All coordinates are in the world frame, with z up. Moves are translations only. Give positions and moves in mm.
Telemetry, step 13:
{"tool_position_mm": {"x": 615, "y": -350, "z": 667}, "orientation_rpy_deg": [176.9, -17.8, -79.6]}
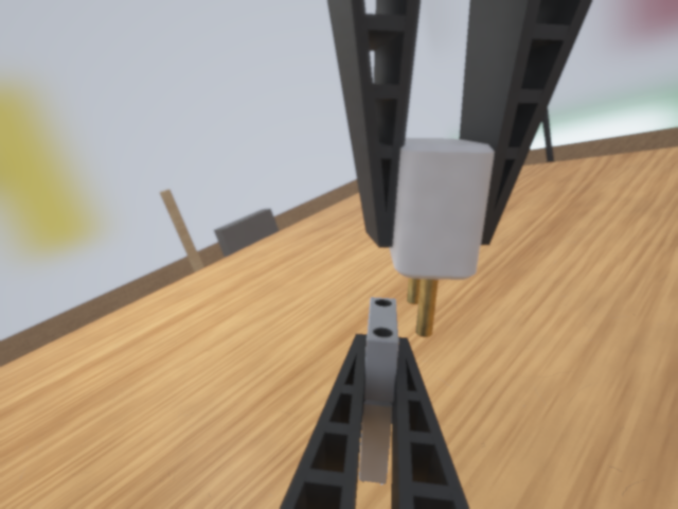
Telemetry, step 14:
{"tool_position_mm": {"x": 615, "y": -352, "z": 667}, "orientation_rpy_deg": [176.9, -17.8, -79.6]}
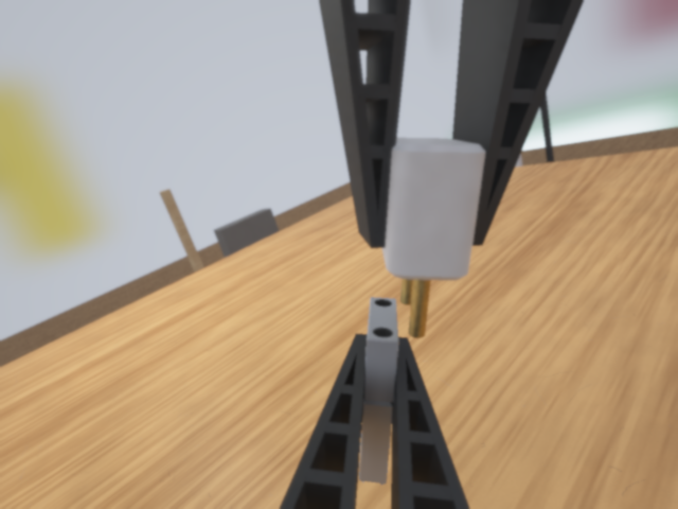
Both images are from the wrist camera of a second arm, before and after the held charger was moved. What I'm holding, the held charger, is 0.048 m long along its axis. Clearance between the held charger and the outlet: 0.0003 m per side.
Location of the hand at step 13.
{"x": 615, "y": -350, "z": 667}

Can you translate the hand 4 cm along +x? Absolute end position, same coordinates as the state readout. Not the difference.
{"x": 655, "y": -352, "z": 667}
